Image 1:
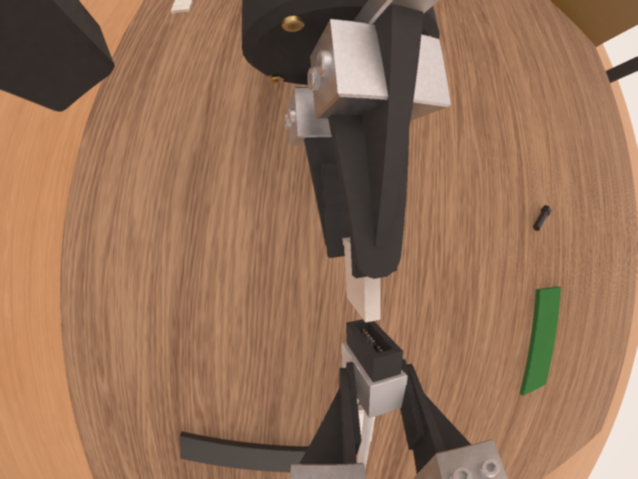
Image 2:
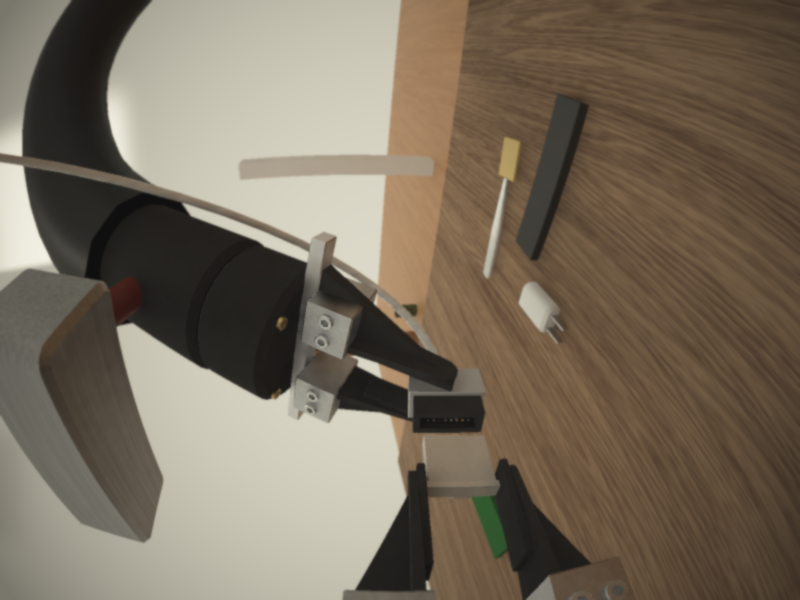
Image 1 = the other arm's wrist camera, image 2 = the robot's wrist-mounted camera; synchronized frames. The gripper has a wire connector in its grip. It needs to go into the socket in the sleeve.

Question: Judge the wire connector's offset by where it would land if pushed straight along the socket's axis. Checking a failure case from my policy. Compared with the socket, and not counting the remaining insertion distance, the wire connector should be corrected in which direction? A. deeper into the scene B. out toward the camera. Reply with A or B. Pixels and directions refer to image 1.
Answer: A

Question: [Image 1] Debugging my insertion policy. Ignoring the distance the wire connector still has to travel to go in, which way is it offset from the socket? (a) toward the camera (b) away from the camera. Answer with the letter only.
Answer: a

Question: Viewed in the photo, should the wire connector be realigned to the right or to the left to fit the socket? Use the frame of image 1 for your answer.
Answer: Right

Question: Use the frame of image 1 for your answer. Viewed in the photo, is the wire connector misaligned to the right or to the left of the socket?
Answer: Left

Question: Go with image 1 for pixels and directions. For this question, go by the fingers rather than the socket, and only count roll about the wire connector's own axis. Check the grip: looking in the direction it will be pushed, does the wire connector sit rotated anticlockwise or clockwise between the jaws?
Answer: It sits rotated clockwise between the jaws.

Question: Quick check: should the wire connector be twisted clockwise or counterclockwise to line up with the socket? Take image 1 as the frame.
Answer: counterclockwise
